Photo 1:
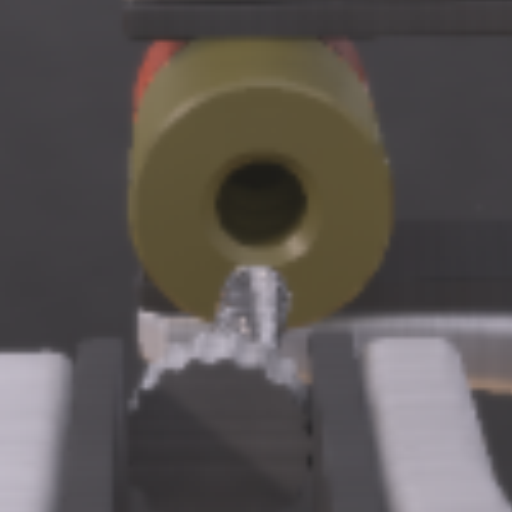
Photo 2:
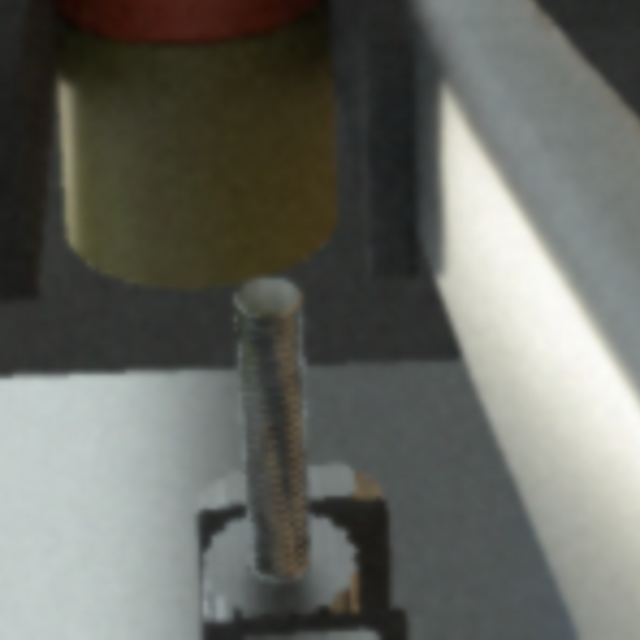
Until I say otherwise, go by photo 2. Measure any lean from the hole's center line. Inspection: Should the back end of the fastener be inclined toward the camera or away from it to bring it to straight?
The back end should be inclined 7° toward the camera.
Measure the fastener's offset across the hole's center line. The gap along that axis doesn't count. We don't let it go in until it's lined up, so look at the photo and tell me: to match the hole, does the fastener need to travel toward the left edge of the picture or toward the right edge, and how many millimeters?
Toward the left edge, 3.6 mm
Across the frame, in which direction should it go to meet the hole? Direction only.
left
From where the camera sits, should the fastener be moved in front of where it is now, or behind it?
in front
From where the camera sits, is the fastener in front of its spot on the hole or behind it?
behind
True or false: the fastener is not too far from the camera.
False
